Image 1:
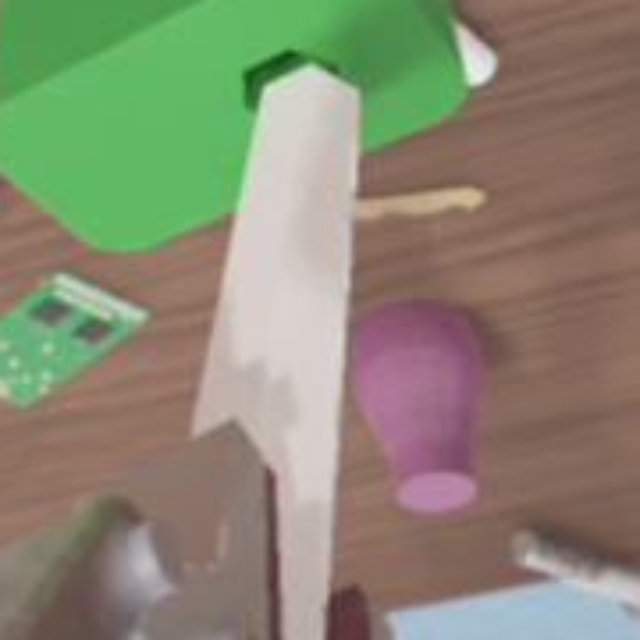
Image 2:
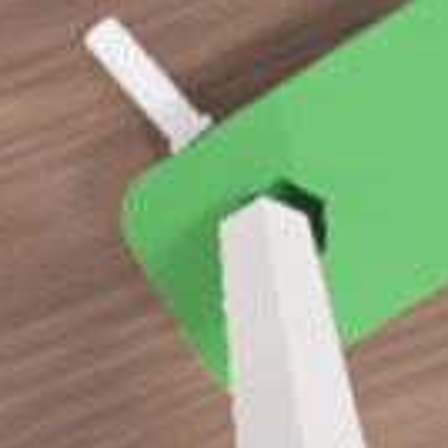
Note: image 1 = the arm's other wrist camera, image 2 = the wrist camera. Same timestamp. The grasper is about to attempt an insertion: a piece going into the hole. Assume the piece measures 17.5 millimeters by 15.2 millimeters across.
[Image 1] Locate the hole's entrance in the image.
[290, 86]
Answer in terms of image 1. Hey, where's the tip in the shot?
[311, 112]
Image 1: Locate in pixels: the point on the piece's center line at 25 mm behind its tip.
[299, 203]
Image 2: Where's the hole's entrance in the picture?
[283, 226]
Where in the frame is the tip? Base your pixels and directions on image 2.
[264, 243]
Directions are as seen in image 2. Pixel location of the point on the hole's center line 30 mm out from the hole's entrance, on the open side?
[267, 258]
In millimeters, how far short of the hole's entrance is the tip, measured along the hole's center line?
7.4 mm
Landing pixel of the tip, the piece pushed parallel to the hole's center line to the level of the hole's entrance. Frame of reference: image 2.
[268, 235]
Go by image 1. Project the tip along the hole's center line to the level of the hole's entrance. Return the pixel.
[307, 79]
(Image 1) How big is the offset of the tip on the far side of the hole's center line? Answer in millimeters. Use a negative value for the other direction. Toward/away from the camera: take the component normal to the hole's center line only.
-1.4
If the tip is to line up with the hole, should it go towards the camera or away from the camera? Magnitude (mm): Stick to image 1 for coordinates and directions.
1.4 mm away
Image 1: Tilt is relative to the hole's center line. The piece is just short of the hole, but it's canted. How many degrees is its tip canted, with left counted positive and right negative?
-8°
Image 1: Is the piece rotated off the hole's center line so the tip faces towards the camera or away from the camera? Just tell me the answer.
Away
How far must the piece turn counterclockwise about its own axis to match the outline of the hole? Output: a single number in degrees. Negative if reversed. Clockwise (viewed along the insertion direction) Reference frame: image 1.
0
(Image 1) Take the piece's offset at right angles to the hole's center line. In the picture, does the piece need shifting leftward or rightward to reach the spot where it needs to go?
It needs shifting leftward.
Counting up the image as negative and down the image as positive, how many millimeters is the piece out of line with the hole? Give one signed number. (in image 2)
+1.7 mm
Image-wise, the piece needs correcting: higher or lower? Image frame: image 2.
Higher
